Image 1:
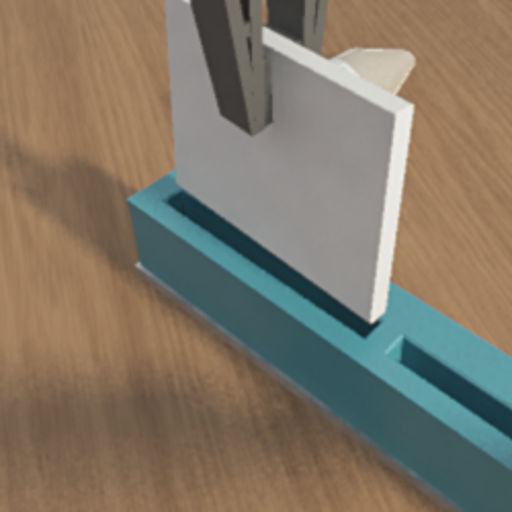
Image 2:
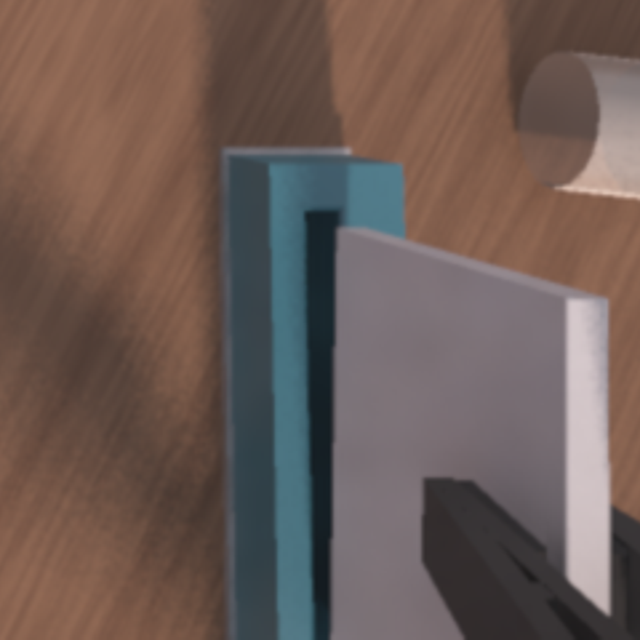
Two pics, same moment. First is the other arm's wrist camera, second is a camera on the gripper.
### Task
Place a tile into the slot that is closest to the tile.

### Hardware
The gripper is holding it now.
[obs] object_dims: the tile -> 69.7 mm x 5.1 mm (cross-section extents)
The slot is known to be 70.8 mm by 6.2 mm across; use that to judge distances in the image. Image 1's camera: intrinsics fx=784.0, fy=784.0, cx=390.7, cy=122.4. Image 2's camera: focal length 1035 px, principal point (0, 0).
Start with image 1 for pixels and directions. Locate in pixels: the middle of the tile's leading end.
(272, 243)
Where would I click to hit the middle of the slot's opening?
(264, 256)
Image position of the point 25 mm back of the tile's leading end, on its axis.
(274, 163)
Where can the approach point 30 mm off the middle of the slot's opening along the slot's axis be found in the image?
(258, 167)
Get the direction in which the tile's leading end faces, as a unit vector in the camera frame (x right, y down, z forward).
[-0.10, 0.83, 0.55]
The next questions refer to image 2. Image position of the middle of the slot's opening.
(328, 422)
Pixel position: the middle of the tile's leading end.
(348, 442)
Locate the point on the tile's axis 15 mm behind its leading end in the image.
(394, 477)
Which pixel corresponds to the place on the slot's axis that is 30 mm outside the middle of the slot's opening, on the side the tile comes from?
(406, 492)
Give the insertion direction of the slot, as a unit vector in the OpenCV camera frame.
[-0.05, 0.08, 1.00]
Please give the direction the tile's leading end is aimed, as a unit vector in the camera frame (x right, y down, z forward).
[-0.13, 0.08, 0.99]
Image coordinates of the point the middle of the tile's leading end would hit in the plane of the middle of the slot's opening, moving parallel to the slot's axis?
(337, 432)
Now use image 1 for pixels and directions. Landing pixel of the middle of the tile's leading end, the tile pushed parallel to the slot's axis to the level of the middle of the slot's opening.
(273, 256)
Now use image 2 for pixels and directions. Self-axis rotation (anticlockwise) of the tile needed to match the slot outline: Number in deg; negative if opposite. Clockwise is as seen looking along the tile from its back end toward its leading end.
2
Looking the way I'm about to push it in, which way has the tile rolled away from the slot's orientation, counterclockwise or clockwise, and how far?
Clockwise, 2°.
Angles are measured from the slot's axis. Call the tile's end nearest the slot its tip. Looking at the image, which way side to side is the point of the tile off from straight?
Left
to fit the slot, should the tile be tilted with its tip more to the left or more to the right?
right
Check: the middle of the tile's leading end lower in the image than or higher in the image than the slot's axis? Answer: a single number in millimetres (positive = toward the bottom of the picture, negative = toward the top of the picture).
1.6
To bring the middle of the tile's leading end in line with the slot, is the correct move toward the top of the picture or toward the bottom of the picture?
Up
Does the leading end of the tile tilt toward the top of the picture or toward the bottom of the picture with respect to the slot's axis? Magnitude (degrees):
0°
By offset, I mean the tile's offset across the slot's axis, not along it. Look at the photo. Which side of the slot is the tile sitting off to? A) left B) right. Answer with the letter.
B
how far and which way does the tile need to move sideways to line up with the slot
1.5 mm left
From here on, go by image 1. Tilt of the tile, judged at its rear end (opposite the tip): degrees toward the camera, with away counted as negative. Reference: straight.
-3°
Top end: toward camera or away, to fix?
toward
